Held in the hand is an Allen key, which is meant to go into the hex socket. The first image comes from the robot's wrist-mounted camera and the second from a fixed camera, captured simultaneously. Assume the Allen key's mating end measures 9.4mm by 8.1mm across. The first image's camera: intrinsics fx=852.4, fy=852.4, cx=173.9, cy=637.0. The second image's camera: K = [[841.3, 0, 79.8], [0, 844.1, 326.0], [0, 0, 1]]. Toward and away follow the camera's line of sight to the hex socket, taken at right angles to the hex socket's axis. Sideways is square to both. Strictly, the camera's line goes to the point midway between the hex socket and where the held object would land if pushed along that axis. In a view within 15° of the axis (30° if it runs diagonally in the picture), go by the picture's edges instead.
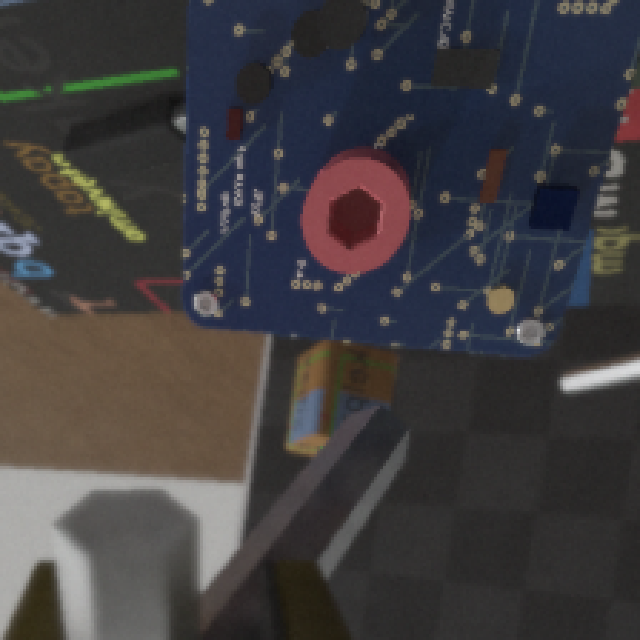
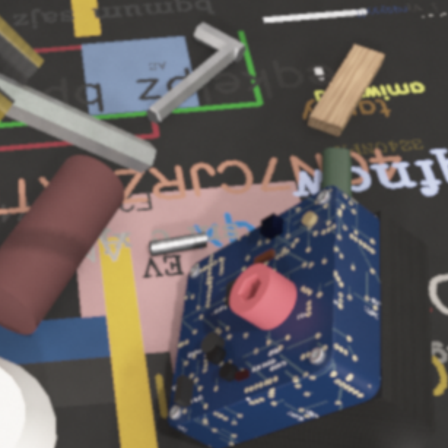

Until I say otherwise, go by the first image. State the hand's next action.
Tilt the Allen key's tail end 15 degrees to the right and 2 degrees toward the top of the picture, pivoting on its tip. Shift the Allen key 8.2 mm to the left and 14.3 mm toward the top of the picture. Then push it straight in.
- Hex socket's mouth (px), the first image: x=354, y=218
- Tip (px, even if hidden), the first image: x=377, y=436
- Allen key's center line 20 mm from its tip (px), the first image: x=324, y=508
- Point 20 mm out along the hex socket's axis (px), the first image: x=347, y=245
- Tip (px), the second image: x=146, y=158
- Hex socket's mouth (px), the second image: x=249, y=288
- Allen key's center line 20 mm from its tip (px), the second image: x=93, y=135
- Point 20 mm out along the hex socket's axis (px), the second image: x=205, y=260
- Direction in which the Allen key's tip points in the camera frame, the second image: [0.79, 0.22, 0.57]
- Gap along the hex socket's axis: 58.0 mm
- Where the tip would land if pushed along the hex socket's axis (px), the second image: x=283, y=251
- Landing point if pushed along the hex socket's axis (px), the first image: x=390, y=305
